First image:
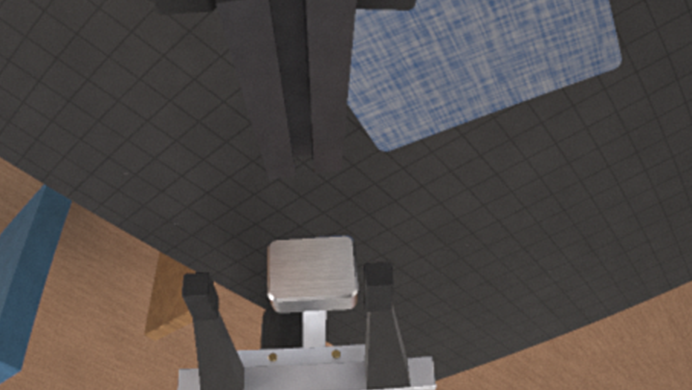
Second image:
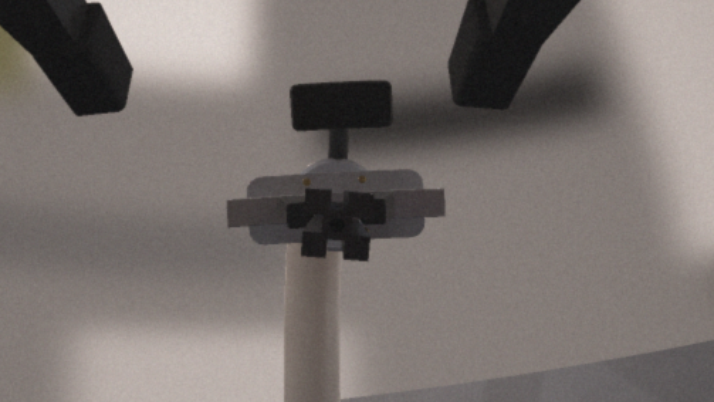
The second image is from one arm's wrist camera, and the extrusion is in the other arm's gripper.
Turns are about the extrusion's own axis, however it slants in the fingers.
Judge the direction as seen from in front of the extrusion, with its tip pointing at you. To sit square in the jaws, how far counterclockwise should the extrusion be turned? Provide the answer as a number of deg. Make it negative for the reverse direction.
8
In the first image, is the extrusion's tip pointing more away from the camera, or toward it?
away
